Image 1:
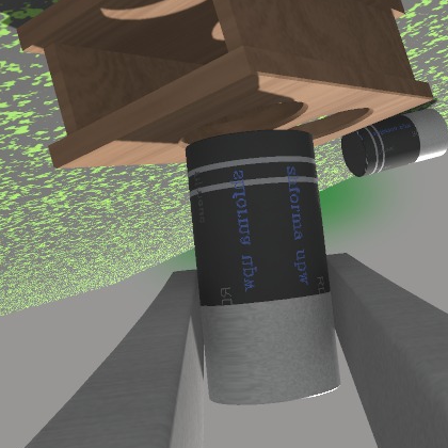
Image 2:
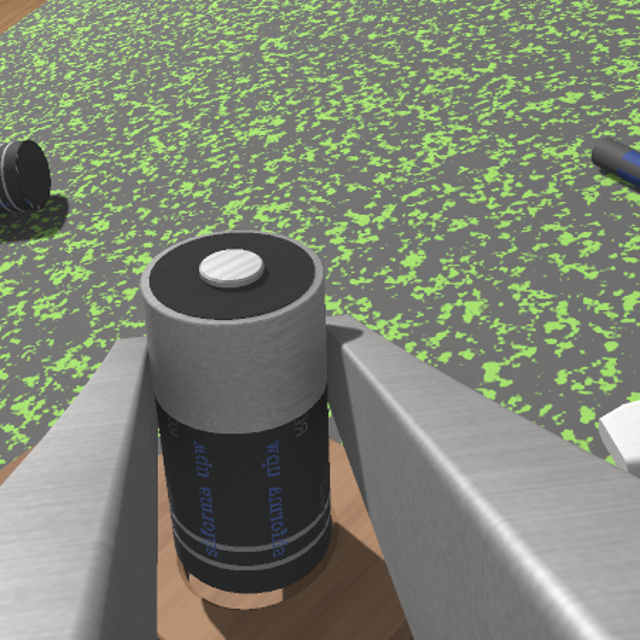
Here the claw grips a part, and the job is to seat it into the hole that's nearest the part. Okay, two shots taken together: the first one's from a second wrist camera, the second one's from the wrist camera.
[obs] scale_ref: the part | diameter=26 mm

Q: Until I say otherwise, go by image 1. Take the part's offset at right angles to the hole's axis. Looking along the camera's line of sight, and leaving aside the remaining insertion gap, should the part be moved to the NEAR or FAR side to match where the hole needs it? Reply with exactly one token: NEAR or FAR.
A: FAR

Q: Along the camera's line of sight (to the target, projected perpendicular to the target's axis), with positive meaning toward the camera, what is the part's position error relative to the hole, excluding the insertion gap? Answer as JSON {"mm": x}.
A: {"mm": 1.9}

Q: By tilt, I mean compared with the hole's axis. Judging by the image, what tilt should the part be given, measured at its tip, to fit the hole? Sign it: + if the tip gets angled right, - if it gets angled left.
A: -11°

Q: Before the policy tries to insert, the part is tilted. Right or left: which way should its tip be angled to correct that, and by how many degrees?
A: Left, 11 degrees

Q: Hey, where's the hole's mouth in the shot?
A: (243, 126)

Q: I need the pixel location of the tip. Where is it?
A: (248, 141)

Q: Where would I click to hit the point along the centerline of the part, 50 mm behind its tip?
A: (275, 391)

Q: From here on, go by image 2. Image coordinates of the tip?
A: (252, 531)

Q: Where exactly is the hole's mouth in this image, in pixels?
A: (256, 538)

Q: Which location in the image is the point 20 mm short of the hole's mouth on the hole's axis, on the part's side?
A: (226, 453)

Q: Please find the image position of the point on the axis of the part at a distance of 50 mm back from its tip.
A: (232, 272)

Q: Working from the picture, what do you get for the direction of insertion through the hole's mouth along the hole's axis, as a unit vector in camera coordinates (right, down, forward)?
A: [0.24, 0.84, 0.49]

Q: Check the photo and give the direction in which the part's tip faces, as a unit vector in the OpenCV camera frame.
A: [0.06, 0.88, 0.47]

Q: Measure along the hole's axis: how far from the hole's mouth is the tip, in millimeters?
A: 3.8 mm

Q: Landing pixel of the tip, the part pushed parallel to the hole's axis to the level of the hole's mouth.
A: (258, 547)

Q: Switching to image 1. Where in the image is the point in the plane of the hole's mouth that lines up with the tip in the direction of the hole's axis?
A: (243, 124)
